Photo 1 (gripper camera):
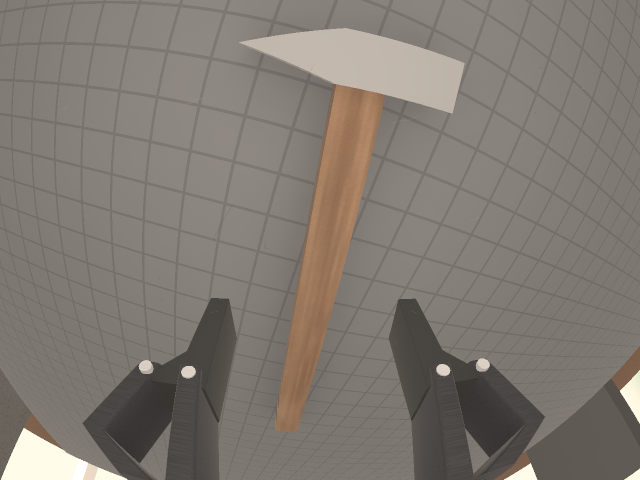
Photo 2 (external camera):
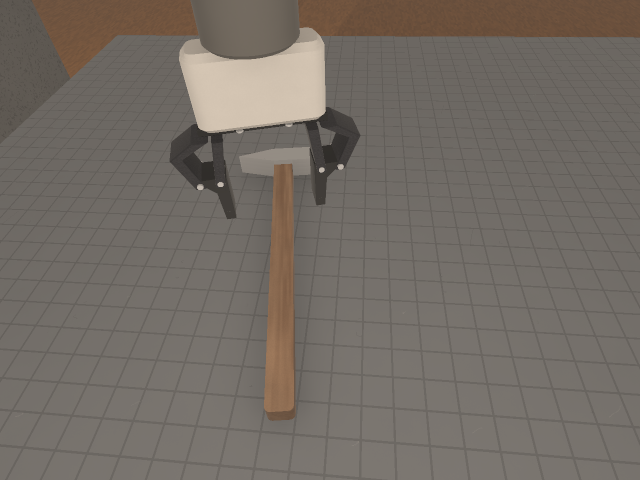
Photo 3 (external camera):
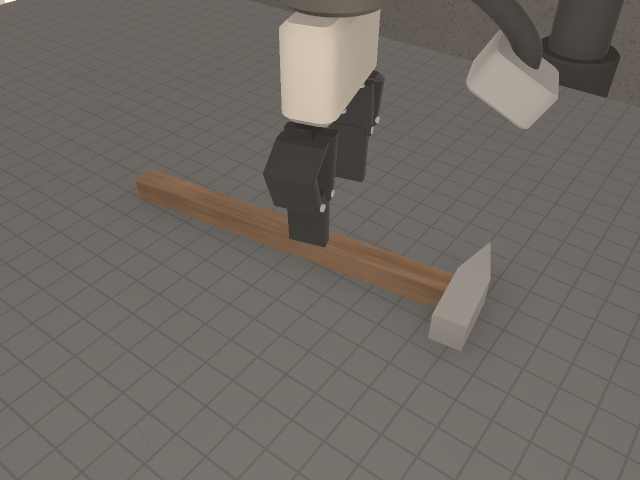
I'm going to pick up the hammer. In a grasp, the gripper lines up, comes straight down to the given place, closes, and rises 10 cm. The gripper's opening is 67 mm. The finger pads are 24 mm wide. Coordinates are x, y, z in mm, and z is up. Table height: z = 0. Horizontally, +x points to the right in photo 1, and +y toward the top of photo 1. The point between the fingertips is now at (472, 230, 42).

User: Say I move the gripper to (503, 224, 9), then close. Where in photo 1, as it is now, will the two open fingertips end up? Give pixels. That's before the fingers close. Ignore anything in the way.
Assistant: (306, 282) and (431, 281)

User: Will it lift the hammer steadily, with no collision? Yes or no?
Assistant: No
